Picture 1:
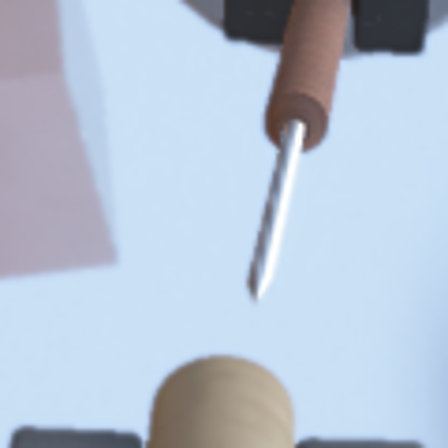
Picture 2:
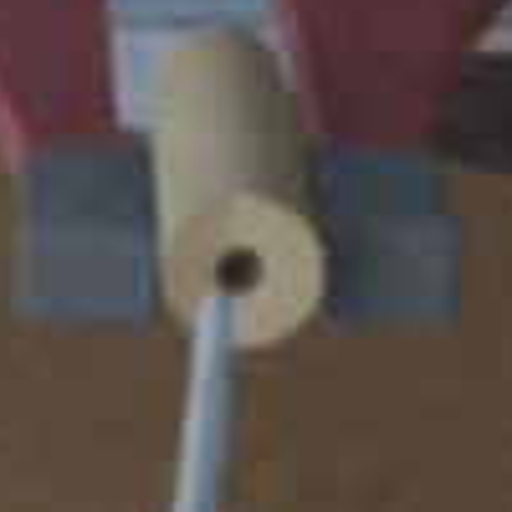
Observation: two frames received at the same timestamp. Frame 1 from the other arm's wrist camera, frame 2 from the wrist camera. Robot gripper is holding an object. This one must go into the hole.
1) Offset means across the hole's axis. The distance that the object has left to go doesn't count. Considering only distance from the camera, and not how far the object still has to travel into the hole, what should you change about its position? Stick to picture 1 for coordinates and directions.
Move it farther from the camera
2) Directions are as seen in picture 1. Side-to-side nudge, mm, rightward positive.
-2.3 mm
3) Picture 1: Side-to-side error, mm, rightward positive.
2.3 mm
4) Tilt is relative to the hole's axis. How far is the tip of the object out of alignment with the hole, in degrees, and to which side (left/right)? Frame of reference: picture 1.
5 degrees, left
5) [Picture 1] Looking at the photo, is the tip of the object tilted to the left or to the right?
To the left.
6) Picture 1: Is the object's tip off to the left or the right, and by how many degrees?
The left, 5°
